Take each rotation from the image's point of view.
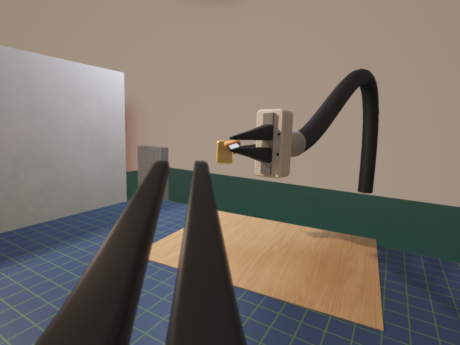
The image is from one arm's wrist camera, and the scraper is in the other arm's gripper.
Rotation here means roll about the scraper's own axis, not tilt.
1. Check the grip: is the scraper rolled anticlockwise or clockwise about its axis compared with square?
anticlockwise
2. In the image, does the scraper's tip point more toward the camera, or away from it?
toward
